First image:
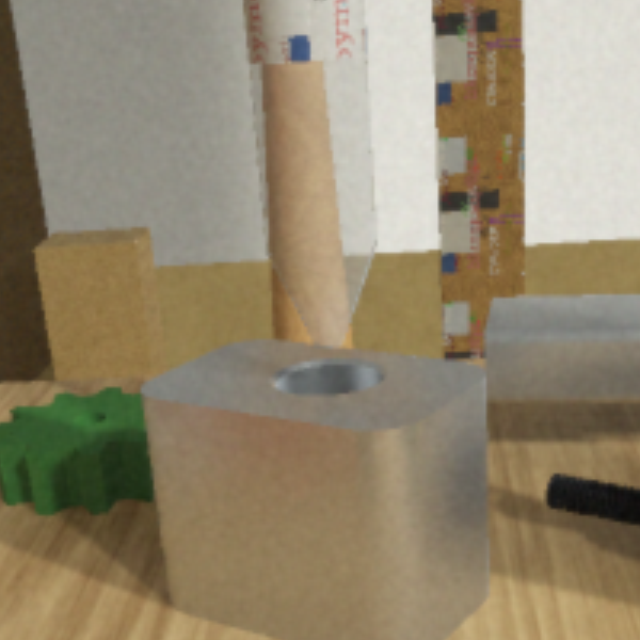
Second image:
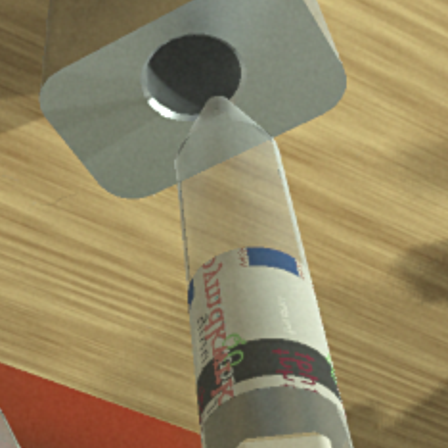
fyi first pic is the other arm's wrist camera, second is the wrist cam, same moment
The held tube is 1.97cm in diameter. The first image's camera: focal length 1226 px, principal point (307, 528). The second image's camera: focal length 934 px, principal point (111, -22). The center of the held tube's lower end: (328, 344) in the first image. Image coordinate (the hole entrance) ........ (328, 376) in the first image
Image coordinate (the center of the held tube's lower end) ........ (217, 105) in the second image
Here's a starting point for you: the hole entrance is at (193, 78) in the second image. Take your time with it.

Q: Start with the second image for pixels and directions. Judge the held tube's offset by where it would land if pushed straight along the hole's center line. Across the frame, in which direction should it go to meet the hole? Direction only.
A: left
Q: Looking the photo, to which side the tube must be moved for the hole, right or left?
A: Left
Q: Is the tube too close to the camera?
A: No.
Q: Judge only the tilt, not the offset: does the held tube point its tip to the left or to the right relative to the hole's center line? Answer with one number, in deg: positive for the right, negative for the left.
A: 0
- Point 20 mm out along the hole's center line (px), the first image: (321, 270)
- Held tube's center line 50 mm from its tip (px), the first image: (307, 52)
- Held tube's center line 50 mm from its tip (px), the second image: (250, 296)
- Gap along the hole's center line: 7.5 mm
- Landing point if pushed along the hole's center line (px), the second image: (214, 84)
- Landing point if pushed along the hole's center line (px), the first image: (331, 383)
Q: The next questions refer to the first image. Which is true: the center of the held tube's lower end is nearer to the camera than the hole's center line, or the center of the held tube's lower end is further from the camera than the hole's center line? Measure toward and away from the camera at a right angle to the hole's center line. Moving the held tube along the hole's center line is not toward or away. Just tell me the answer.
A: Nearer
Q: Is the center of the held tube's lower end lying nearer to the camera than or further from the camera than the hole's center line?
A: Nearer
